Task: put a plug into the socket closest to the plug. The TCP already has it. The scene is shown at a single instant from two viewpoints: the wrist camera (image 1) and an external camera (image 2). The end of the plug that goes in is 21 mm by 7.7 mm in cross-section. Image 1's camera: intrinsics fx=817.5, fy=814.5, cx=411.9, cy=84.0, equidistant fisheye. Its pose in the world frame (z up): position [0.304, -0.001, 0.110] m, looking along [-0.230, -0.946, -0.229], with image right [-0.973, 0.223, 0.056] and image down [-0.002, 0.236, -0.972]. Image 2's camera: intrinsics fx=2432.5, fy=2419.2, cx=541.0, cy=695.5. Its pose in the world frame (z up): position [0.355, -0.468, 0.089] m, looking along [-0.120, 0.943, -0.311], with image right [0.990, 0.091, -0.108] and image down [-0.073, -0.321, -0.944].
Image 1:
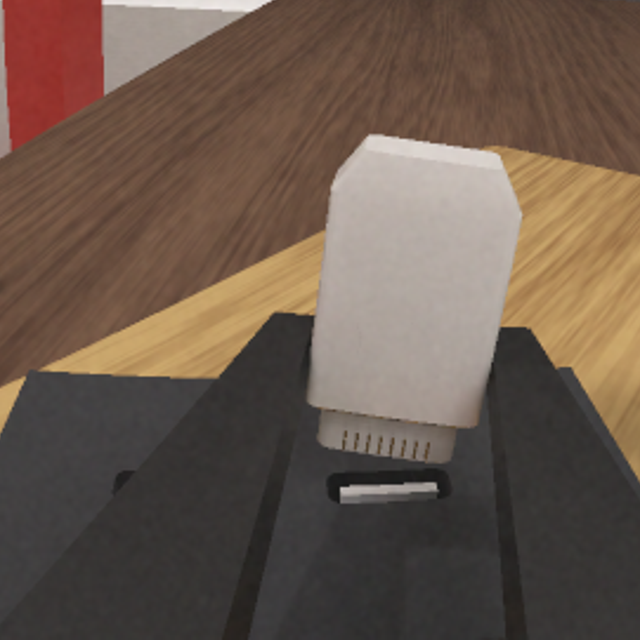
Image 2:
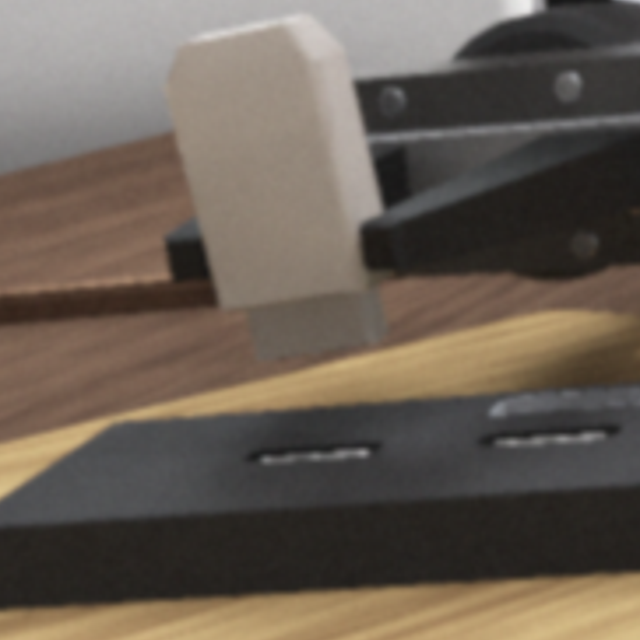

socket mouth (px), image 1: (389, 485)
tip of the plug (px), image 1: (385, 443)
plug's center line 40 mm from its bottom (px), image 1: (424, 210)
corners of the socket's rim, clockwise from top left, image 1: (325, 472), (446, 467), (455, 497), (328, 503)
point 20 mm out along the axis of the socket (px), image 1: (394, 395)
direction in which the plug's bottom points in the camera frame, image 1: [-0.15, 0.97, 0.18]
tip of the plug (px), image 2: (323, 347)
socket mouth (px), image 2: (313, 451)
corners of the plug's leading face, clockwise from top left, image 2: (252, 362), (273, 350), (394, 332), (374, 345)
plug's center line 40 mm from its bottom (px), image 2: (258, 87)
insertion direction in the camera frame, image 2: [0.11, 0.94, 0.31]
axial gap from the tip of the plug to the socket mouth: 14.9 mm
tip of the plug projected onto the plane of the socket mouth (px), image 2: (336, 441)
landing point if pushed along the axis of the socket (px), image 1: (381, 509)

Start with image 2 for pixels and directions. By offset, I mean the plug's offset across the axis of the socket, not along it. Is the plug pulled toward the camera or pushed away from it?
pushed

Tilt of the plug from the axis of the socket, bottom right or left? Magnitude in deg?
right, 6.1 degrees

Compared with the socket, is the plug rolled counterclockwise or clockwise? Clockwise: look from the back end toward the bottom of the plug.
clockwise

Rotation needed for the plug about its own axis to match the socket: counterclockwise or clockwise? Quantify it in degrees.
counterclockwise, 10.3 degrees

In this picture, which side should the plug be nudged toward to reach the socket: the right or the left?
It should be nudged toward the left.

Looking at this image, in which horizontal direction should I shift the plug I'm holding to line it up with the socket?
To the left.

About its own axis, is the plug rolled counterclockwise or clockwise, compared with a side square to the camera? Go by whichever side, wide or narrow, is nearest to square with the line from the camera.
clockwise

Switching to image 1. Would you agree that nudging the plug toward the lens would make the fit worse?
Yes

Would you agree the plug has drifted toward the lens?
Yes

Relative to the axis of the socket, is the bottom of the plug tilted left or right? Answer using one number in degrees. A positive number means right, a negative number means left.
-5.3

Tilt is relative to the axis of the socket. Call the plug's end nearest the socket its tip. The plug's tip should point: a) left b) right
b
